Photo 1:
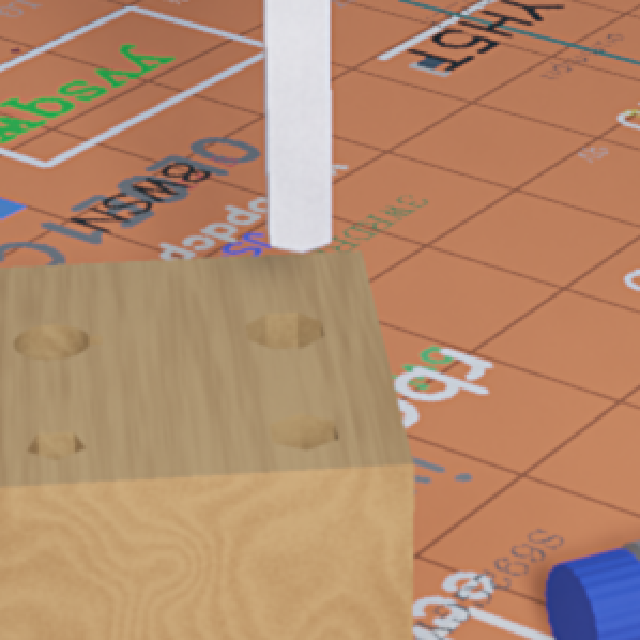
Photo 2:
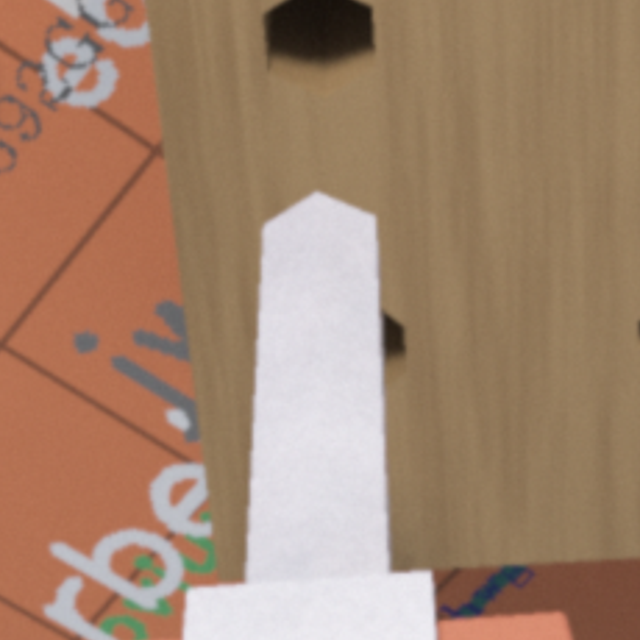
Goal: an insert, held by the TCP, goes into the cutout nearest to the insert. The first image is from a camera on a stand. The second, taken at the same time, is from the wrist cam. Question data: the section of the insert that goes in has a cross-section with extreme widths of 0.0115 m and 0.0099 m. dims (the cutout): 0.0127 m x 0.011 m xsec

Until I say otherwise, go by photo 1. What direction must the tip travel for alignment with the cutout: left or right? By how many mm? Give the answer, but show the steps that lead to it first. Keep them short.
Tip at (298, 240), cutout at (303, 431)
Gap along the axis ≈ 33.1 mm
Pushed straight in, it lands at (301, 416)
Its miss has a component of 2.5 px left
Scale that way ≈ 5.96 px/mm
Offset = 2.5 / 5.96 = 0.4 mm
Answer: 0.4 mm right

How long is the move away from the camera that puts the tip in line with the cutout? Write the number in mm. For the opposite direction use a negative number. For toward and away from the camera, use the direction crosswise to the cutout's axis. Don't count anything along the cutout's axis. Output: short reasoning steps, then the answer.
Photo 1: tip at (298, 240), cutout at (303, 431)
Photo 2: tip at (322, 244), cutout at (319, 40)
Let g be the gap along the axis, d the offset away from photo 1's camera, and s the offset to the right in photo 1
s ≈ -0.4 mm
In photo 1 it looks 31.3 mm out along the axis: 0.87 g + 0.49 d = 31.3
In photo 2 it looks 17.9 mm out along the axis: 0.4 g + 0.92 d = 17.9
Solving: g = 33.1 mm, d = 5.1 mm
Answer: -5.1

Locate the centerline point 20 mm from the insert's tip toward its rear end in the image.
(297, 128)

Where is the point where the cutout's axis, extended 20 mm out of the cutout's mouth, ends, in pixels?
(302, 325)

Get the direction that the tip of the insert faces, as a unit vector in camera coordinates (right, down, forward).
[-0.02, 0.88, 0.48]

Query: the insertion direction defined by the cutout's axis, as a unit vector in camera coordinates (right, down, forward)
[-0.02, 0.88, 0.48]

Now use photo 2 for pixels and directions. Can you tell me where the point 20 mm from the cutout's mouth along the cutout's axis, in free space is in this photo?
(319, 128)

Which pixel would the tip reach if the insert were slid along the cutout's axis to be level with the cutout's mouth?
(323, 86)
